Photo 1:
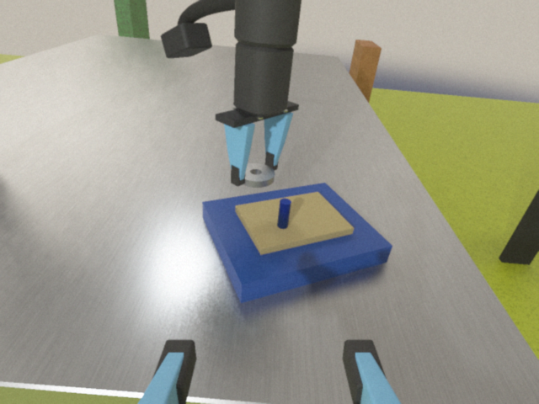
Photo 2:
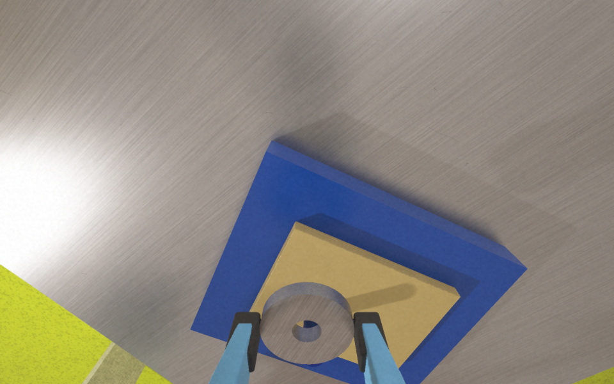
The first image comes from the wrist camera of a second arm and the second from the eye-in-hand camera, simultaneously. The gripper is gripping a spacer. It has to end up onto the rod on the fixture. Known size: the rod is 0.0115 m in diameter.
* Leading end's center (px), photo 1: x=255, y=178
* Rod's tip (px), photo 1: x=285, y=201
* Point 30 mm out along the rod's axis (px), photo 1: x=288, y=174
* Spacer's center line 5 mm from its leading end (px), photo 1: x=255, y=173
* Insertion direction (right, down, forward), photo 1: [-0.08, 0.84, 0.54]
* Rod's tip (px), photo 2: x=313, y=359
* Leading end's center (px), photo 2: x=307, y=317
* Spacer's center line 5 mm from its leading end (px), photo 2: x=306, y=326
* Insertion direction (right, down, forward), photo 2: [0.02, -0.40, 0.92]
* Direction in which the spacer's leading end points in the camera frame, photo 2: [0.02, -0.40, 0.92]
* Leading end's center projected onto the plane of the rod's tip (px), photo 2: x=307, y=299
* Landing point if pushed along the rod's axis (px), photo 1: x=254, y=187
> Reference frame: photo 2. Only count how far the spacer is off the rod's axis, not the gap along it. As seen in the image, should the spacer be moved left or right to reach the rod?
Right
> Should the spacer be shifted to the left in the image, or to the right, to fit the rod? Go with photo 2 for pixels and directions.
It should be shifted to the right.
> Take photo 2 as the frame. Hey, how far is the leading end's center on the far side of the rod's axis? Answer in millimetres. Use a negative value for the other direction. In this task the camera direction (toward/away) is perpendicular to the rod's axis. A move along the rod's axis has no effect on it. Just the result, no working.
-38.9
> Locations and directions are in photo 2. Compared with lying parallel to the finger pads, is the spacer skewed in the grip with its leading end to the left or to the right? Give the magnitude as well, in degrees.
1 degree right
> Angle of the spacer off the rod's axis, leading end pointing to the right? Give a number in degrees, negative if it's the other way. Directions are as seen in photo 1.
0
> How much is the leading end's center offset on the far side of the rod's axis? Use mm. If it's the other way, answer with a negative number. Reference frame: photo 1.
22.1
